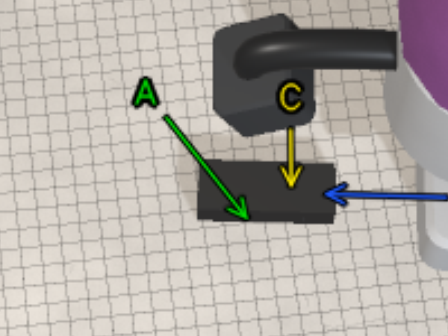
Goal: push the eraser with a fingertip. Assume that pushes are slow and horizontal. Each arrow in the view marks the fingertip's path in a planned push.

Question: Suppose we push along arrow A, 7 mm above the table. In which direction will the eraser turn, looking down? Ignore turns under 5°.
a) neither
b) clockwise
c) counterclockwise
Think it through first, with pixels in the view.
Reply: The push goes from (166, 117) to (246, 217).
In the view, it goes mostly down.
The center of mass is at (266, 191).
The push's line passes left of the center of mass.
Pushing down, left of the center of mass, turns it counterclockwise.
Answer: c
